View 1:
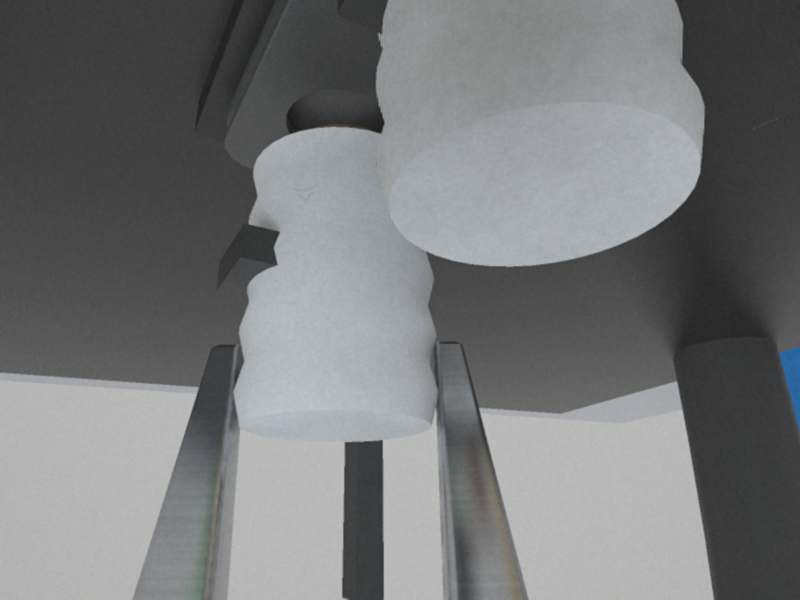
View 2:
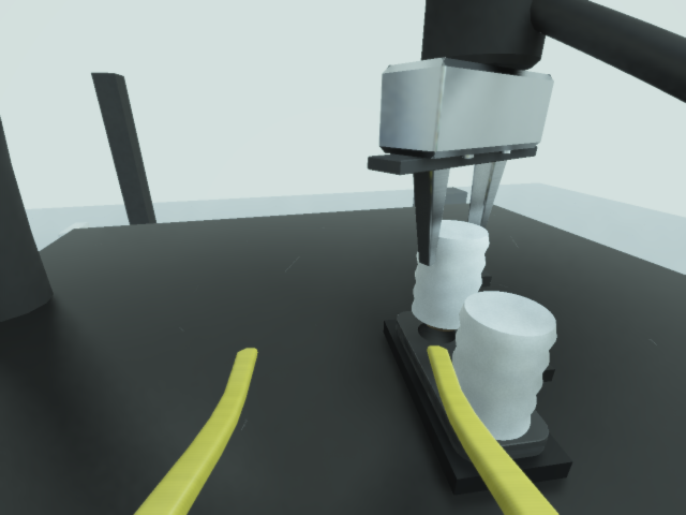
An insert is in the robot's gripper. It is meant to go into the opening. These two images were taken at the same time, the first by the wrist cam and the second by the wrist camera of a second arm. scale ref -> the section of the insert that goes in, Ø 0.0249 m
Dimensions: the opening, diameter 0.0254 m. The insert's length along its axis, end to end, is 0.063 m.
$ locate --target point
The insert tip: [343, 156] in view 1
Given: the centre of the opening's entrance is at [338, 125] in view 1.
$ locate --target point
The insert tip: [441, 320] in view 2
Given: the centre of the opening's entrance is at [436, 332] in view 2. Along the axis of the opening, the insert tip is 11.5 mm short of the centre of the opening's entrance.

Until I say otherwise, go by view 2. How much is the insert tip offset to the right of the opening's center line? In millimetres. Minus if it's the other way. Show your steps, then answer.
Tip at [441, 320], opening at [436, 332]
Gap along the axis ≈ 11.5 mm
Pushed straight in, it lands at [439, 335]
Its miss has a component of 2.9 px right
Scale that way ≈ 1.56 px/mm
Offset = 2.9 / 1.56 = 1.9 mm
Answer: 1.9
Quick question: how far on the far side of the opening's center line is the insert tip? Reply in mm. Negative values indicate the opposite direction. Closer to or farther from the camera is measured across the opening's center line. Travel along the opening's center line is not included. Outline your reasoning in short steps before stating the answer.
View 2: tip at [441, 320], opening at [436, 332]
View 1: tip at [343, 156], opening at [338, 125]
Let g be the gap along the axis, d the offset away from view 2's camera, and s the offset to the right in view 2
s ≈ 1.8 mm
In view 2 it looks 7.7 mm out along the axis: 0.83 g + 0.56 d = 7.7
In view 1 it looks 1.4 mm across the axis (right is positive): -0.77 d - 0.64 s = 1.4
Solving: g = 11.5 mm, d = -3.3 mm
Answer: -3.3
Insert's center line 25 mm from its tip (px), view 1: [341, 253]
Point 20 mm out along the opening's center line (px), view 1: [336, 195]
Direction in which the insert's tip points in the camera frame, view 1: [-0.02, -0.93, 0.37]
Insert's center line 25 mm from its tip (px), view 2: [446, 286]
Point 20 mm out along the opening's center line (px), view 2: [440, 306]
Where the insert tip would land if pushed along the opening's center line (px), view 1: [344, 116]
